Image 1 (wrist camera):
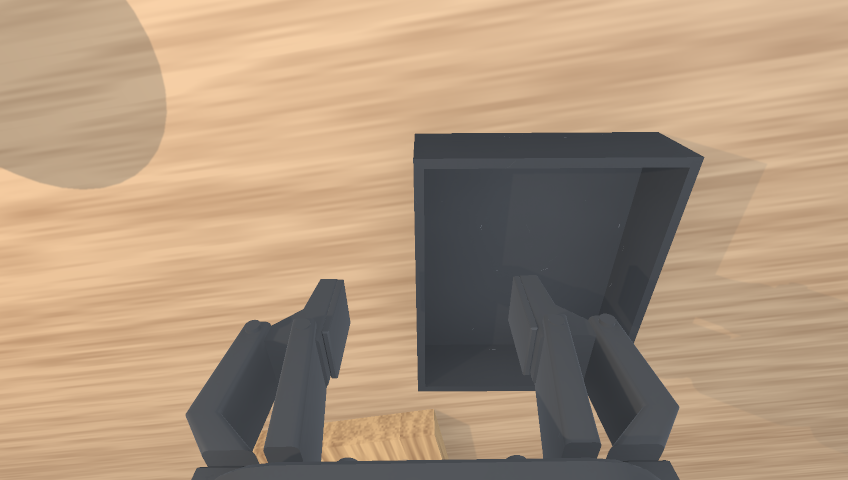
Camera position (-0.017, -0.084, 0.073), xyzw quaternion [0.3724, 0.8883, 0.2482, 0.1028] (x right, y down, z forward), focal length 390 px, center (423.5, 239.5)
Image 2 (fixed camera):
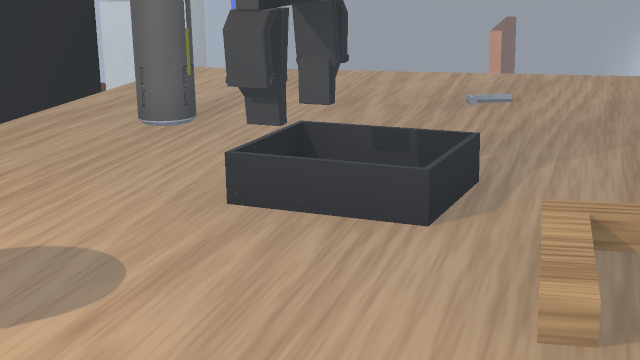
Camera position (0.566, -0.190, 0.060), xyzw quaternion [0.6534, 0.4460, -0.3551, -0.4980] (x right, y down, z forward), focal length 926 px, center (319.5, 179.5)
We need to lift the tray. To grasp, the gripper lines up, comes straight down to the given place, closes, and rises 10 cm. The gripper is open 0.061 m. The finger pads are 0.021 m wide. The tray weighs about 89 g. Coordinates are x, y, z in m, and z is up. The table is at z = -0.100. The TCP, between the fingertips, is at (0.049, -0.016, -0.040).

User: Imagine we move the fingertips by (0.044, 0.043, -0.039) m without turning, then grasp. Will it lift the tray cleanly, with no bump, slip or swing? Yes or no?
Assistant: Yes
